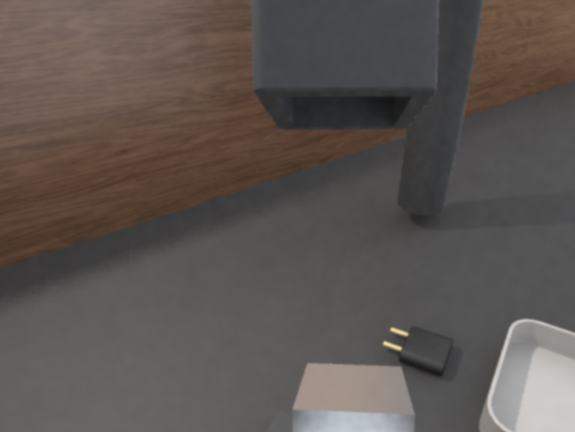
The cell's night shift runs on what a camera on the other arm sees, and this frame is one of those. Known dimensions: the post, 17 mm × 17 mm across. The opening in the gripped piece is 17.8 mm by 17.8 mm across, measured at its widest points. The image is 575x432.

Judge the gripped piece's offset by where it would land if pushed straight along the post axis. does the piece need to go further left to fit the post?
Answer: no
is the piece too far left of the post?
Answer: yes
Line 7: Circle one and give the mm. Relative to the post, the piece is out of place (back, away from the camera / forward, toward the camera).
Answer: Back, away from the camera, 2.4 mm
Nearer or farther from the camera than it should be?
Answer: farther
